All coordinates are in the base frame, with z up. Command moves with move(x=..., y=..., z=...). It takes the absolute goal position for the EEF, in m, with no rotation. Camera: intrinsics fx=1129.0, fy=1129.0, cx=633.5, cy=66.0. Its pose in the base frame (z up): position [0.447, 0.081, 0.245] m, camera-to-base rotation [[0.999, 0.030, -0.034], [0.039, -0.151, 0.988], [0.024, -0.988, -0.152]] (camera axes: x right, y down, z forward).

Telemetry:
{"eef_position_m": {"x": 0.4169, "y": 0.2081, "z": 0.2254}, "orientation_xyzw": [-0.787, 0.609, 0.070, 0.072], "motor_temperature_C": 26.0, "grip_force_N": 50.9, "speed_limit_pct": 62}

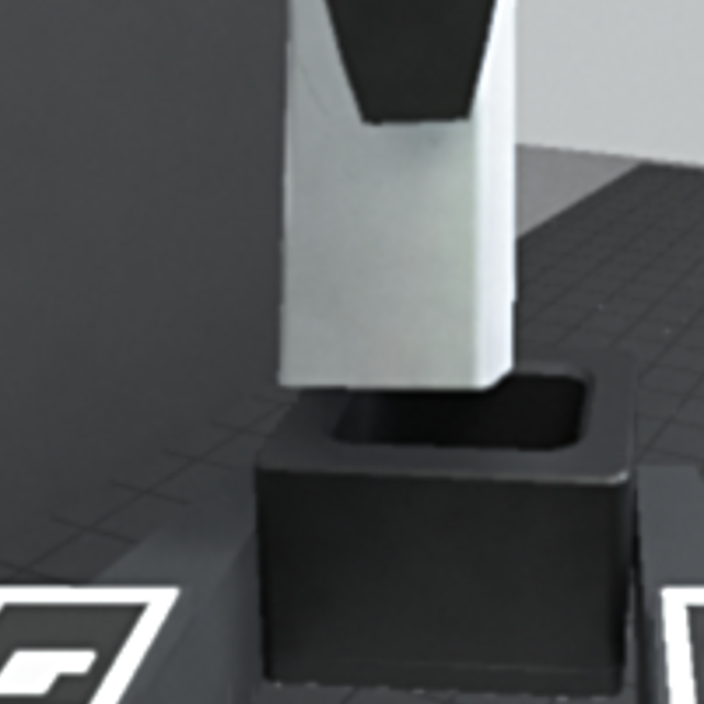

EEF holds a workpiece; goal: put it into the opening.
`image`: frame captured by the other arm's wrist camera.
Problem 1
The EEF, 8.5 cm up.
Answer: move(x=0.4169, y=0.2081, z=0.3104)
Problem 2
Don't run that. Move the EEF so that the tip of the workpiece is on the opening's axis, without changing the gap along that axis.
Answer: move(x=0.4239, y=0.2083, z=0.2254)
